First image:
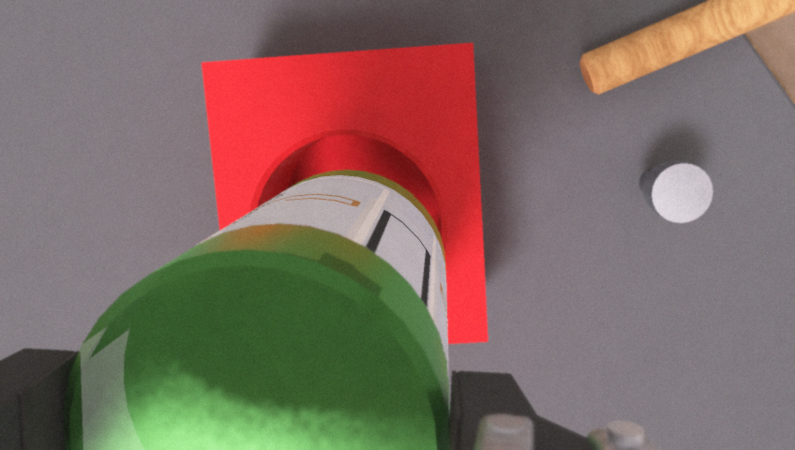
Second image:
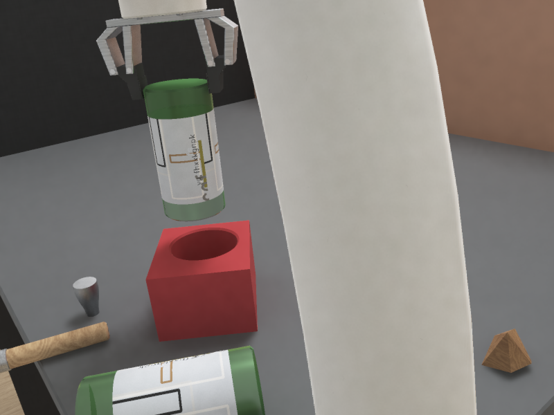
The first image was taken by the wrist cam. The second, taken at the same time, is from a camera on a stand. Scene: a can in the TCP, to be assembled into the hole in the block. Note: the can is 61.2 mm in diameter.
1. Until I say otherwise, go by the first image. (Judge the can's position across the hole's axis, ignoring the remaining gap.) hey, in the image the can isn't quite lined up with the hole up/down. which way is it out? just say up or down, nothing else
down
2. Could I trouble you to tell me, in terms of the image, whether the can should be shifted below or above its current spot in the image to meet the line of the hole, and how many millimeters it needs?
Above, 4.9 mm
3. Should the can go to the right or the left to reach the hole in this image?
The left
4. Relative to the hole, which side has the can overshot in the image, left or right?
Right
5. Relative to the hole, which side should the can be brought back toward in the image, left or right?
Left
